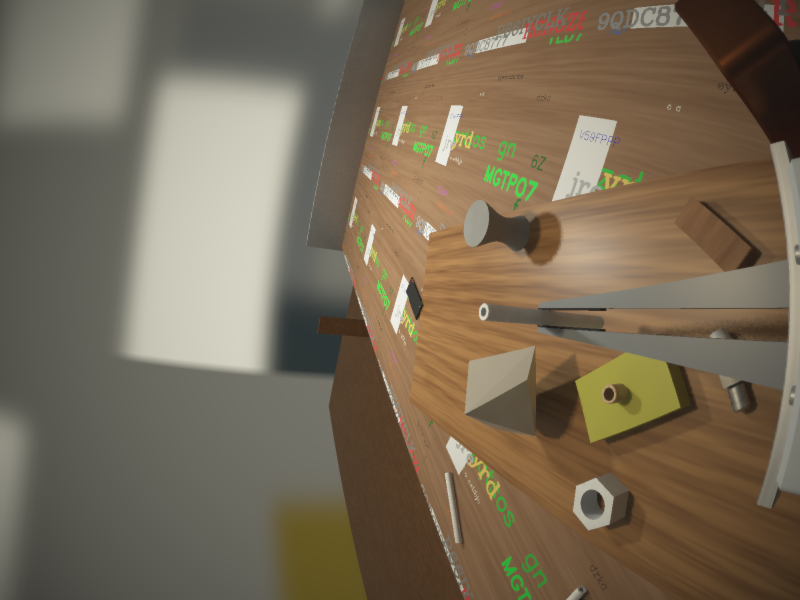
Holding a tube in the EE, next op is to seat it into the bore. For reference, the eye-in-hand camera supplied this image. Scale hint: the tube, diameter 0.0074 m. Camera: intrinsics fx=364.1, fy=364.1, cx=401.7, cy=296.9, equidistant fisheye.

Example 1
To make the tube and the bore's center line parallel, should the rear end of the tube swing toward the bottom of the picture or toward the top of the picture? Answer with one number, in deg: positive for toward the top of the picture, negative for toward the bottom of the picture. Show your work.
Tip at (599, 322)
50 mm back along its center line: (539, 317)
If it were straight, that would be at (536, 316)
The difference has a component of 1.2 px toward the bottom of the picture
At about 2.06 px/mm, that's 1.2 / 2.06 = 0.6 mm
Its rear end leans asin(0.6 / 50) = 1° that way, so its tip points toward the top of the picture
Final answer: +1
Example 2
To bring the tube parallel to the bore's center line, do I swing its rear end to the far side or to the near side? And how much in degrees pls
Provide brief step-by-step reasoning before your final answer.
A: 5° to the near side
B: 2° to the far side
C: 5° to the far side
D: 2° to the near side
Tip at (599, 322)
50 mm back along its center line: (539, 317)
If it were straight, that would be at (536, 316)
The difference has a component of 2.9 px to the near side
At about 1.37 px/mm, that's 2.9 / 1.37 = 2.1 mm
Its rear end leans asin(2.1 / 50) = 2° that way, so its tip points to the far side
Final answer: B
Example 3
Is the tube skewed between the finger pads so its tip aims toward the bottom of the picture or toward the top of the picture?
down
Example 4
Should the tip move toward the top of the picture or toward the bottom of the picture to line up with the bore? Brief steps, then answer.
Tip at (599, 322), bore at (608, 394)
Gap along the axis ≈ 7.2 mm
Pushed straight in, it lands at (606, 323)
Its miss has a component of 71.1 px toward the top of the picture
Scale that way ≈ 1.74 px/mm
Offset = 71.1 / 1.74 = 40.9 mm
Final answer: down
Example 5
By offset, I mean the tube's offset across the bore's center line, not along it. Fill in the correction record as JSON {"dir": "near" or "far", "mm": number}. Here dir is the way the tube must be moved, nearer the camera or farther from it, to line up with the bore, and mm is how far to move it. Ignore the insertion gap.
{"dir": "near", "mm": 2.8}
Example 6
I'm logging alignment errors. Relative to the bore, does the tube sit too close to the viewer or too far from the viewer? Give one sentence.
It sits too far from the viewer.
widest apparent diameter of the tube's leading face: 13 px
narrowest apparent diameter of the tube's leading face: 10 px
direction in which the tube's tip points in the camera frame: [0.92, 0.10, 0.38]
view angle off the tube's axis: 36°
